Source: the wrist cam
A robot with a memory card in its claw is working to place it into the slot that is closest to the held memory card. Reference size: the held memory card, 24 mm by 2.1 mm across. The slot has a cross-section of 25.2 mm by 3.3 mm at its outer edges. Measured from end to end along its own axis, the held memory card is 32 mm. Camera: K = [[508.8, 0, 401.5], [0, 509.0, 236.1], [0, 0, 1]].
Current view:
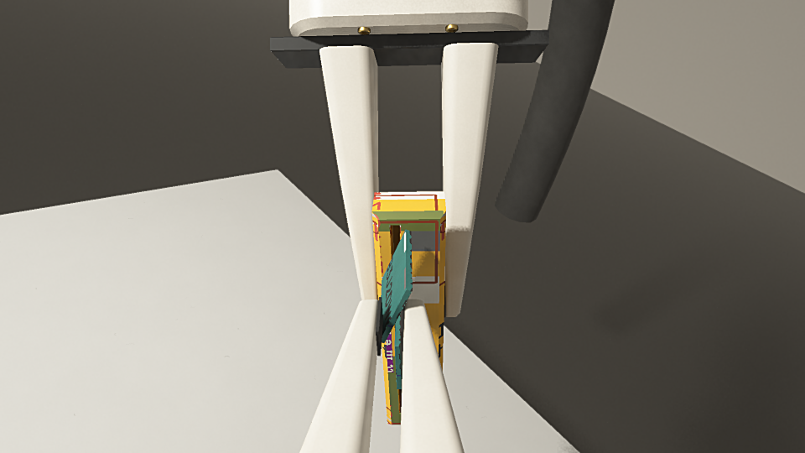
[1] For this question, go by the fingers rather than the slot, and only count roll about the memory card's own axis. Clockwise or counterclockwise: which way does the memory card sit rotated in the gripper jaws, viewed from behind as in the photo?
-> Clockwise
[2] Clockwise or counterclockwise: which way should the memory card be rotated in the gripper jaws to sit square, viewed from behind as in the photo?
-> Counterclockwise
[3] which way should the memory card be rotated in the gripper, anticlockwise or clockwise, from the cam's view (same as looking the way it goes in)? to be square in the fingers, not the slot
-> anticlockwise
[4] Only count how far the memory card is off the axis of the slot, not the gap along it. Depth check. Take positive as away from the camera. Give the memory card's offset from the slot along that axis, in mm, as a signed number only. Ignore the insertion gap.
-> -2
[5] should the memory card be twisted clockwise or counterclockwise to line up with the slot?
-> counterclockwise
